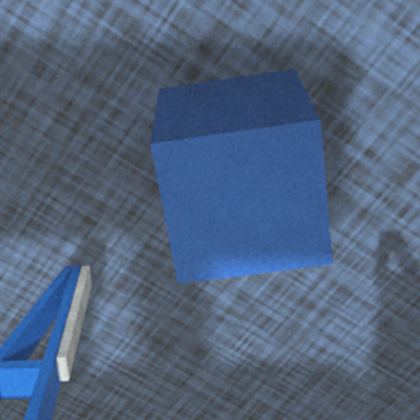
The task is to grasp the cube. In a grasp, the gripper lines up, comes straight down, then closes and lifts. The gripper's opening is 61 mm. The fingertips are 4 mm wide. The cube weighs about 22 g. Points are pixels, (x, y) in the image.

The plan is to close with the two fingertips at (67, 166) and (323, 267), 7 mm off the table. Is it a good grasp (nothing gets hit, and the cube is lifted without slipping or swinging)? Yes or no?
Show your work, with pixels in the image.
Way in: clear.
The fingers overlap it by 22 mm from their tips.
They meet a corner or a slope.
That's too steep for friction to hold.
Answer: No
